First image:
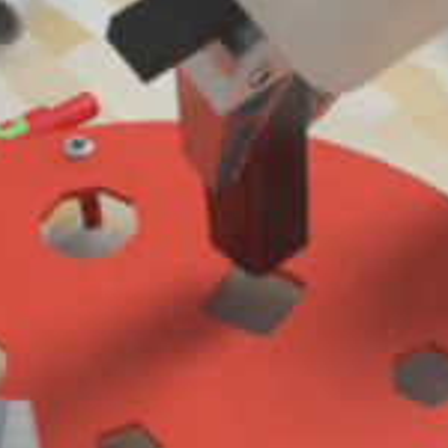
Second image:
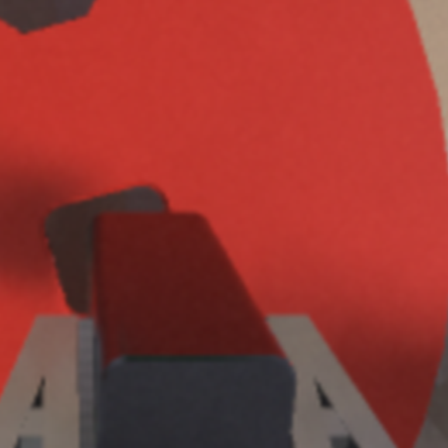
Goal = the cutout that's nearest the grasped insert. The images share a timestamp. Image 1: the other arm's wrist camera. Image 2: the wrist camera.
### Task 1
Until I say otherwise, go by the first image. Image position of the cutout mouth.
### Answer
(251, 294)
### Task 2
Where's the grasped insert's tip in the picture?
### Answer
(259, 241)
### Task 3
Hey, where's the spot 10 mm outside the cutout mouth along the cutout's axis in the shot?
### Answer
(249, 262)
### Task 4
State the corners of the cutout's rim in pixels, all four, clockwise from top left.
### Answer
(239, 252), (308, 283), (265, 338), (194, 306)
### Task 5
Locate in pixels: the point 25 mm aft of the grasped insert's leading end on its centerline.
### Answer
(253, 147)
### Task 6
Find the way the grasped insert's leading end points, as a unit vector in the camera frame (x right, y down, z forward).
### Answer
[0.04, 0.53, 0.85]
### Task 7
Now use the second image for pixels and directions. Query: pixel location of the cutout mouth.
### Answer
(112, 255)
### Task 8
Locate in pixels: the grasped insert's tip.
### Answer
(147, 271)
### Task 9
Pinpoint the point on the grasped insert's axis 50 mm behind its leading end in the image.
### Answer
(194, 445)
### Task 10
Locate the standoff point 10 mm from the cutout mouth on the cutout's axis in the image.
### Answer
(114, 276)
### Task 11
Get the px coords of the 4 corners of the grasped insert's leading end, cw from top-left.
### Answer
(88, 211), (211, 211), (204, 327), (87, 327)
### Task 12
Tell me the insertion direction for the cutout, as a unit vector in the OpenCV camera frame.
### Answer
[0.01, -0.44, 0.90]
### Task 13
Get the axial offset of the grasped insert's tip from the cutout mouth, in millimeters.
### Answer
11.7 mm
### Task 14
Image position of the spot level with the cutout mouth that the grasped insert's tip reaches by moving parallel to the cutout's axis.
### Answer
(142, 246)
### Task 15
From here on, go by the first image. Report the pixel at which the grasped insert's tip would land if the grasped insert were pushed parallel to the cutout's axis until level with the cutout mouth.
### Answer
(262, 280)
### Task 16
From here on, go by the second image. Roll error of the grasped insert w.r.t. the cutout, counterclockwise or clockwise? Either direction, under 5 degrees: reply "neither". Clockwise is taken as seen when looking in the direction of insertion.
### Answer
Clockwise
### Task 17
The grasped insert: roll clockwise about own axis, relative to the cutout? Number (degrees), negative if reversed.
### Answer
15
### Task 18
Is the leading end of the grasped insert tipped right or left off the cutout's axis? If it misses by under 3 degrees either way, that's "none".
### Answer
none
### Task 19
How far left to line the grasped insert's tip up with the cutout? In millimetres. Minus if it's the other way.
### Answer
4.4
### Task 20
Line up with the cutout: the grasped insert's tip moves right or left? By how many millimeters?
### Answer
Left, 4.4 mm
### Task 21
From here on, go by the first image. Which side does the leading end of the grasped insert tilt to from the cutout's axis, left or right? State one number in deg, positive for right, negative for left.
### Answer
0
